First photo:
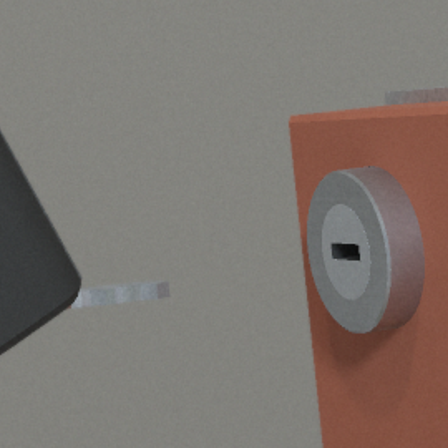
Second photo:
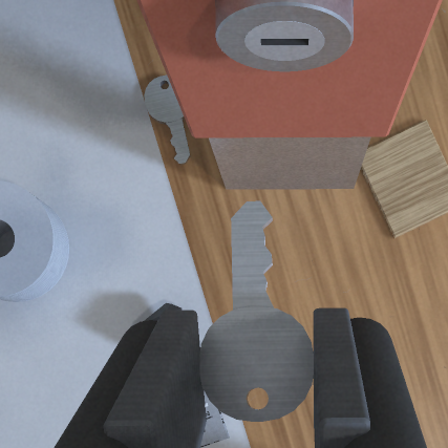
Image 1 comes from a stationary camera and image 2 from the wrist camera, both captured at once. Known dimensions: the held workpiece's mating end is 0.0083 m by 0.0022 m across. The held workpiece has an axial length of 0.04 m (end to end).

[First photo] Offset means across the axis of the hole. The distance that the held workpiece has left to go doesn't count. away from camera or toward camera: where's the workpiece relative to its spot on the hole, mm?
away from camera, 6 mm
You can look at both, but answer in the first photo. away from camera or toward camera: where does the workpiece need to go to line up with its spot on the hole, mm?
toward camera, 6 mm
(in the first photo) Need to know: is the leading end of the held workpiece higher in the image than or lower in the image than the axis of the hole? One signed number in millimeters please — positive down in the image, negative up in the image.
+2
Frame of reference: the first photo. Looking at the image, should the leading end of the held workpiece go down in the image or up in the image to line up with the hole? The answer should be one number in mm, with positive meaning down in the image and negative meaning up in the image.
-2
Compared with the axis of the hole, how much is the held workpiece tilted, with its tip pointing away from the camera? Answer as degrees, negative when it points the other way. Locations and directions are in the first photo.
+1
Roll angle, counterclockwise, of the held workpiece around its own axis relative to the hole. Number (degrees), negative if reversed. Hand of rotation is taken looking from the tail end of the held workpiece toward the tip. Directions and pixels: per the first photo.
+1
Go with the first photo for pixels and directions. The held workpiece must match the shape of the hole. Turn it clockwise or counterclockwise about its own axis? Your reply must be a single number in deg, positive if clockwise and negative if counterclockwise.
+1
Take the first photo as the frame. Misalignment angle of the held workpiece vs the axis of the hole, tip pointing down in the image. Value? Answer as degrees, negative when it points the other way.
+2
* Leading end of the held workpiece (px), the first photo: [165, 288]
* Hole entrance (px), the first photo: [345, 251]
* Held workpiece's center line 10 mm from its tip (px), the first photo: [104, 295]
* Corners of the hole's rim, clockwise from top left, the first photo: [330, 242], [359, 244], [360, 261], [332, 258]
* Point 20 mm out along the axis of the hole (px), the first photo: [228, 268]
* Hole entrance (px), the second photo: [284, 41]
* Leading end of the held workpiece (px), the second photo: [254, 202]
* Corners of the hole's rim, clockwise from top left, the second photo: [260, 38], [308, 38], [308, 45], [261, 45]
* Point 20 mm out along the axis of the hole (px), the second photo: [285, 155]
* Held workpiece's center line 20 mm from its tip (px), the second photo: [256, 312]
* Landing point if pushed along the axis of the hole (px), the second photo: [252, 47]
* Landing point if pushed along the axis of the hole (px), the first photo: [327, 264]
